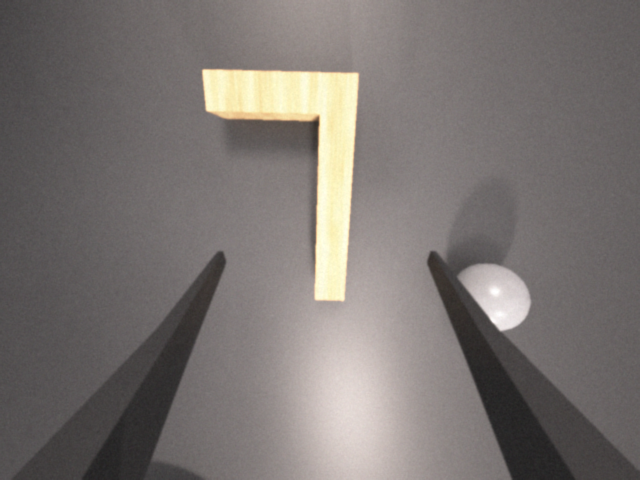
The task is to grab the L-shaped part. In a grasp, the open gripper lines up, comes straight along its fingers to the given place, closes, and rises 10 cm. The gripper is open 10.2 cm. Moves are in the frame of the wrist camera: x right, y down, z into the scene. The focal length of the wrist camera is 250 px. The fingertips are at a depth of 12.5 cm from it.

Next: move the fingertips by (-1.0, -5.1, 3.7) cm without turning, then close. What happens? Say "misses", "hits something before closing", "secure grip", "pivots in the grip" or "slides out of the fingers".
secure grip

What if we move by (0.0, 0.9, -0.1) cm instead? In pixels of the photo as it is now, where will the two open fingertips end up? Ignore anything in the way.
(224, 274) and (429, 274)

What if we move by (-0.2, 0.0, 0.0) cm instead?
(221, 256) and (425, 256)
